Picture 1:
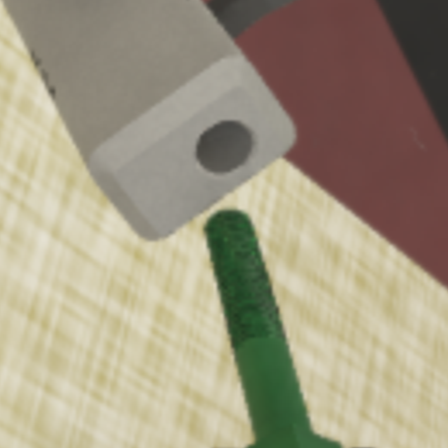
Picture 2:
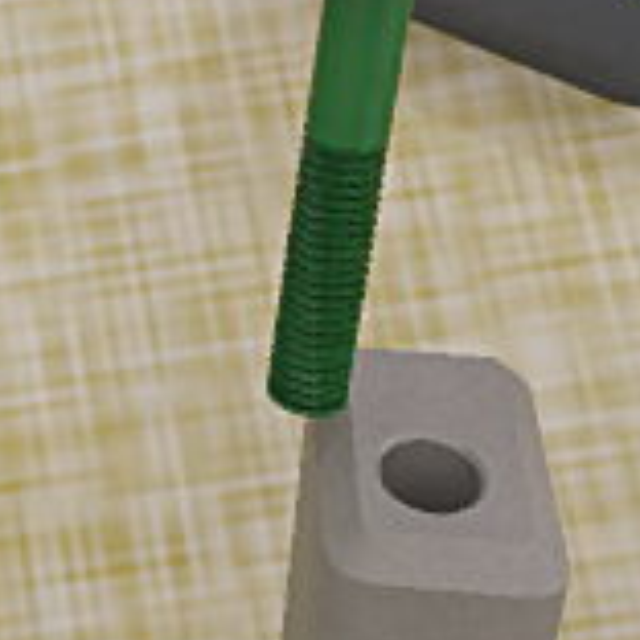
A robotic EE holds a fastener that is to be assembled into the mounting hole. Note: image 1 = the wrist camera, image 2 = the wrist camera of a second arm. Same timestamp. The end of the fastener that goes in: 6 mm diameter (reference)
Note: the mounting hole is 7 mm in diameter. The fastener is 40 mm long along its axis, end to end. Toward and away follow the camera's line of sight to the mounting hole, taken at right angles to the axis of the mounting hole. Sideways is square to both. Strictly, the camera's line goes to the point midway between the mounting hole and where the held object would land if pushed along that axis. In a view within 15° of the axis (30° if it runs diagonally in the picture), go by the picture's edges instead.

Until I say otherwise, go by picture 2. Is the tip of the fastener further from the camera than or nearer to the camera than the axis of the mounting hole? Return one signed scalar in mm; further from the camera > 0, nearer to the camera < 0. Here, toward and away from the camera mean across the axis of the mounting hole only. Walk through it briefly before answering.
Picture 2: tip at (305, 396), mounting hole at (430, 471)
Picture 1: tip at (228, 227), mounting hole at (225, 149)
Let g be the gap along the axis, d the offset away from picture 2's camera, and s the offset to the right in picture 2
s ≈ -9.1 mm
In picture 2 it looks 3.1 mm out along the axis: 0.72 g + 0.69 d + 0.03 s = 3.1
In picture 1 it looks -4.8 mm across the axis (right is positive): -0.99 d + 0.13 s = -4.8
Solving: g = 1.2 mm, d = 3.7 mm
Answer: 3.7
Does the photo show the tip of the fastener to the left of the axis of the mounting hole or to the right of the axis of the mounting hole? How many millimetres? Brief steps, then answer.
Tip at (305, 396), mounting hole at (430, 471)
Gap along the axis ≈ 1.2 mm
Pushed straight in, it lands at (304, 408)
Its miss has a component of 133.1 px to the left
Scale that way ≈ 14.64 px/mm
Offset = 133.1 / 14.64 = 9.1 mm
Answer: 9.1 mm left
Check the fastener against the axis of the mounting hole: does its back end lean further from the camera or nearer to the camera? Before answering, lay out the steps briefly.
Tip at (305, 396)
30 mm back along its center line: (366, 8)
If it were straight, that would be at (344, 44)
The difference has a component of 47.6 px further from the camera
At about 7.87 px/mm, that's 47.6 / 7.87 = 6.0 mm
Its back end leans asin(6.0 / 30) = 12° that way, so its tip points nearer to the camera
Answer: Further
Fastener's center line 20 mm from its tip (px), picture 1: (261, 351)
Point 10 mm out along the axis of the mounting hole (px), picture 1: (259, 199)
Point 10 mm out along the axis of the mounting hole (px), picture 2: (447, 361)
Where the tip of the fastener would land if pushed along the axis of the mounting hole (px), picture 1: (224, 221)
